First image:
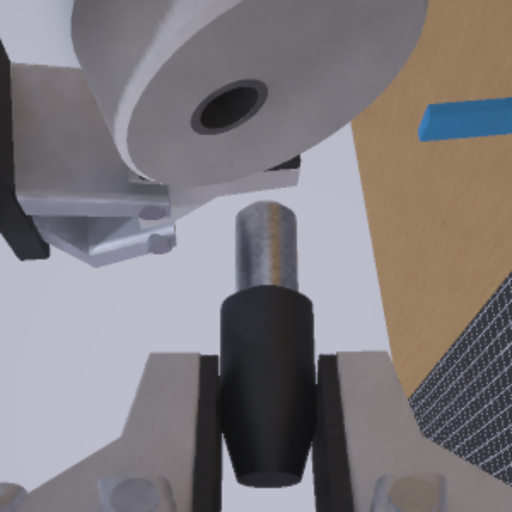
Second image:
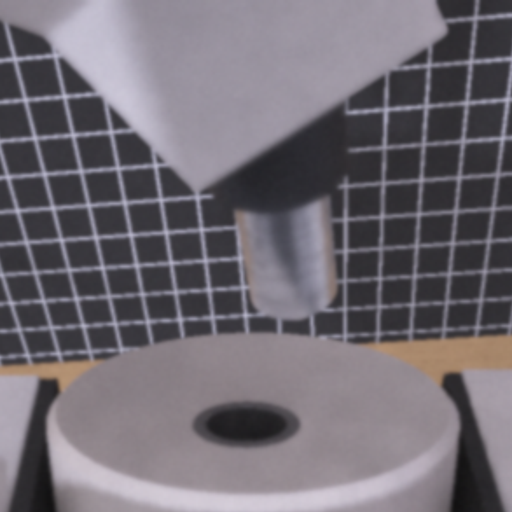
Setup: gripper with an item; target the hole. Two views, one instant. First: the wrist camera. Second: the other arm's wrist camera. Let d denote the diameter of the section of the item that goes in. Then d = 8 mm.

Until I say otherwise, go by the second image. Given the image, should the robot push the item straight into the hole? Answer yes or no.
No. Swing the item's tail end 7° right and 24° away from the camera, pivoting on its leading end. Shift the item 4.6 mm left. Then guide it straight in.
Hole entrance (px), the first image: (229, 108)
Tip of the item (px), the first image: (265, 212)
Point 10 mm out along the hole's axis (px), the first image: (261, 174)
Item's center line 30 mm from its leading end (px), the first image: (268, 429)
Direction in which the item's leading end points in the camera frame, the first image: [0.00, -0.94, 0.33]
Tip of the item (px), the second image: (294, 299)
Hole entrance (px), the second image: (246, 423)
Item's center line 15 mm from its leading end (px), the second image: (275, 158)
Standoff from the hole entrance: 13.1 mm
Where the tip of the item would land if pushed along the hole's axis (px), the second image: (292, 425)
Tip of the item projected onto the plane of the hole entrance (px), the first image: (225, 128)
